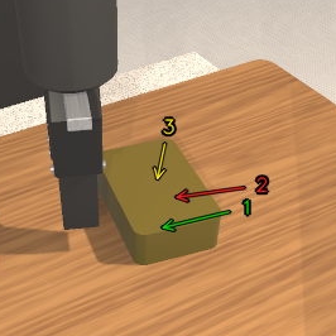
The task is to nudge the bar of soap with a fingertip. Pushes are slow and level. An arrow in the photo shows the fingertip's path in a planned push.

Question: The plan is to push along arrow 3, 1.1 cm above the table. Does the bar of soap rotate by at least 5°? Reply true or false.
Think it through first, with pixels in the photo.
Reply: The push goes from (164, 143) to (157, 178).
In the photo, it goes mostly down.
The center of mass is at (155, 198).
The push's line passes through the center of mass.
Pushing down, through the center of mass, slides it with almost no turn.
Answer: false
